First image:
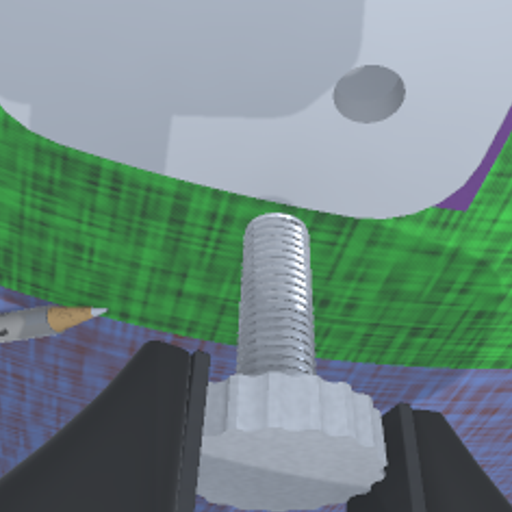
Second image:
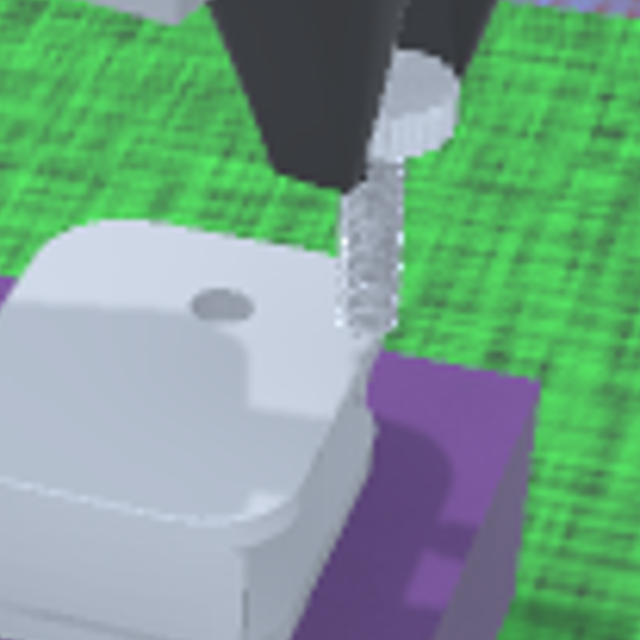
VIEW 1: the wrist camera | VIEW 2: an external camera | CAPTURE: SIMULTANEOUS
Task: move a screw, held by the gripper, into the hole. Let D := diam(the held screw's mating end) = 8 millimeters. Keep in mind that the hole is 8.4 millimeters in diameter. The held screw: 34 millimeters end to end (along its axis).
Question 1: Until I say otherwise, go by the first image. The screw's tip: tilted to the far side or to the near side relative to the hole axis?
far side
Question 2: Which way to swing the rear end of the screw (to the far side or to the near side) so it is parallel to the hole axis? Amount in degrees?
2° to the far side
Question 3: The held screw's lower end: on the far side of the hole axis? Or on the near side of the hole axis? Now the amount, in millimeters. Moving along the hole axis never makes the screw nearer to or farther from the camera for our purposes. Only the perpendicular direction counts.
17.0 mm to the far side
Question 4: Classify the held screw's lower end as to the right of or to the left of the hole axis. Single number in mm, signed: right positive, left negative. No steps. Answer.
-11.8
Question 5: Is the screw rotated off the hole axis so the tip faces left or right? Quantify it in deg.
1° left
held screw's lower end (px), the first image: (276, 233)
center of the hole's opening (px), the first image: (369, 94)
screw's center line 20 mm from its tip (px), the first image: (276, 361)
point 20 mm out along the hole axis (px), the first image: (389, 214)
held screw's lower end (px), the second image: (366, 321)
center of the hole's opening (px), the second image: (221, 306)
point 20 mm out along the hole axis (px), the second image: (230, 172)
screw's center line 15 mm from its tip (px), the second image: (371, 217)
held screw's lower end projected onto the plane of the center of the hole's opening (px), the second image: (363, 357)
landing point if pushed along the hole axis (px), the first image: (277, 204)
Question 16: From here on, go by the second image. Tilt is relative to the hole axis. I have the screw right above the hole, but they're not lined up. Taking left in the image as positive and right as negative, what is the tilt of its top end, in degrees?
2°
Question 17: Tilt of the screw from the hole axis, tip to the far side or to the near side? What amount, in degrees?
1° to the near side
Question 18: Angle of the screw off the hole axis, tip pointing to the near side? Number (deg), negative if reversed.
1
